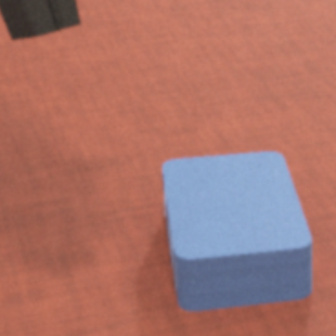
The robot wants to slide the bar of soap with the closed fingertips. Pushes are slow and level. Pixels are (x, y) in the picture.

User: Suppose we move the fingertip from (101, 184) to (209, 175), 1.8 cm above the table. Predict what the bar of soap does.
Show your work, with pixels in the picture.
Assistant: In the picture, it goes mostly right.
The center of mass is at (234, 225). Projected to the push's height, it's at (233, 214).
The push's line passes above the center of mass.
Pushing right, above the center of mass, turns it clockwise.
Answer: It slides, and turns clockwise by about 30° (seen from above).
